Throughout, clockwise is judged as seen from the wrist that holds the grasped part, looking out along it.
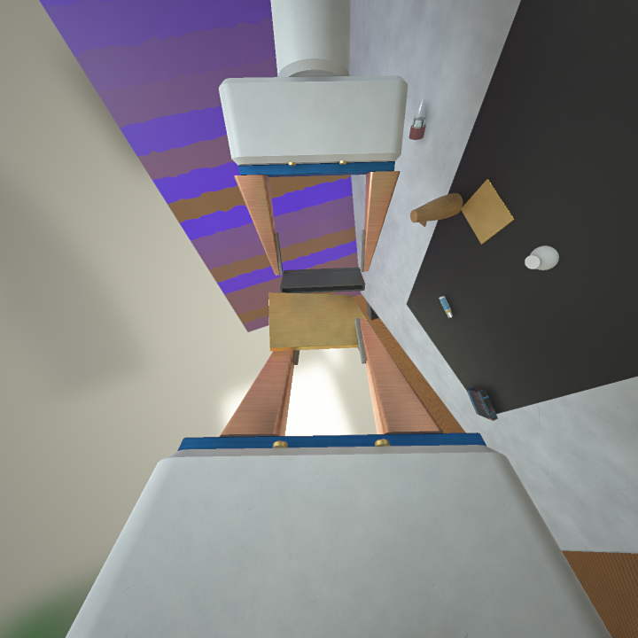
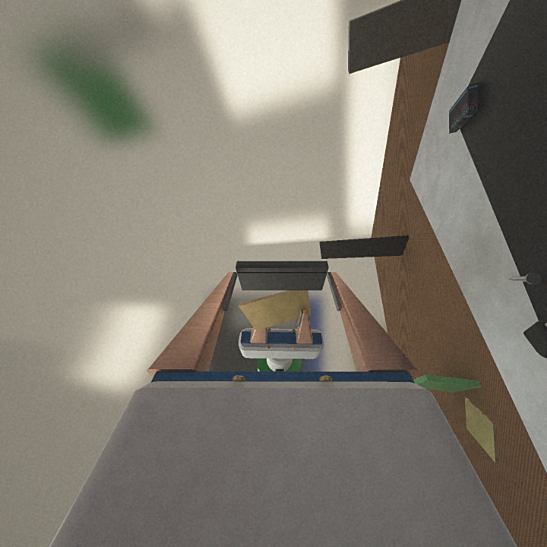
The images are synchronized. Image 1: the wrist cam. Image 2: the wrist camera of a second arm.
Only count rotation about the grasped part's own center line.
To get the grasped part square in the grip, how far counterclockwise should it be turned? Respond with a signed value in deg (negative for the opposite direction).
11

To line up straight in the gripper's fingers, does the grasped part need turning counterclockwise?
yes
